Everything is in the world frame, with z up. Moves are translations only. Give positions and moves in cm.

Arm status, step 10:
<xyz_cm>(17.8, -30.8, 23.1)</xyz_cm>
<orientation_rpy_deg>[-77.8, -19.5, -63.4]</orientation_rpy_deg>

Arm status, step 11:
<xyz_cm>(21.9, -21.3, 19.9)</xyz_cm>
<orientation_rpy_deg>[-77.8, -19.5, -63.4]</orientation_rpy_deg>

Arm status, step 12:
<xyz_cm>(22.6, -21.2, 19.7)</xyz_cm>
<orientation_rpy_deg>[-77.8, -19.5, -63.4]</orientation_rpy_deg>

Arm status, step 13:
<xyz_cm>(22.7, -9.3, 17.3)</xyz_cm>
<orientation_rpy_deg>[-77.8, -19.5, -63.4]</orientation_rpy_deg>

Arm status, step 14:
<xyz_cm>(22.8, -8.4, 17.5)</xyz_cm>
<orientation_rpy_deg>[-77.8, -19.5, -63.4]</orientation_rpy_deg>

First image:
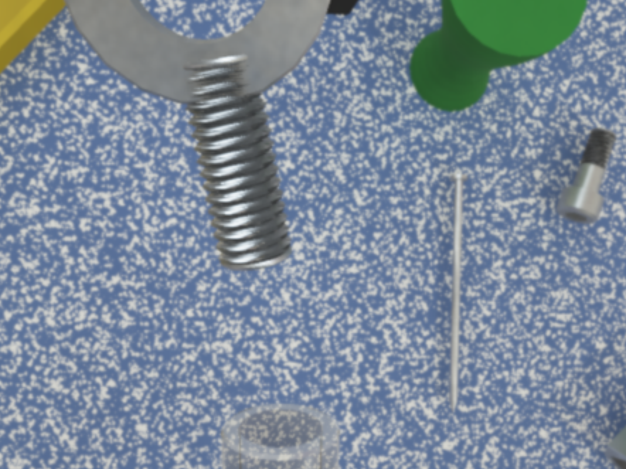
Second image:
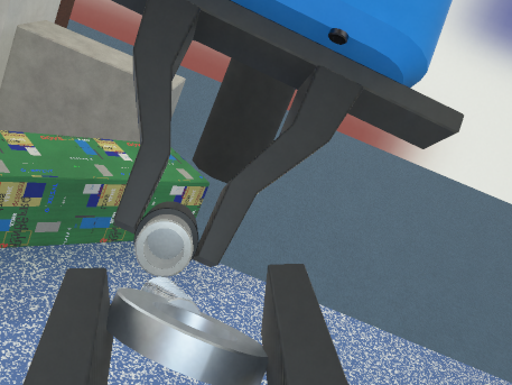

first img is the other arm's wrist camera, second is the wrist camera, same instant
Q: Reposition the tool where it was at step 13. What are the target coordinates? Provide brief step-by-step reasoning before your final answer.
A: Now at (22.8, -8.4, 17.5)
Move by (-0.1, -0.9, -0.2)
x: 22.8 - 0.1 = 22.7
y: -8.4 - 0.9 = -9.3
z: 17.5 - 0.2 = 17.3
=> (22.7, -9.3, 17.3)
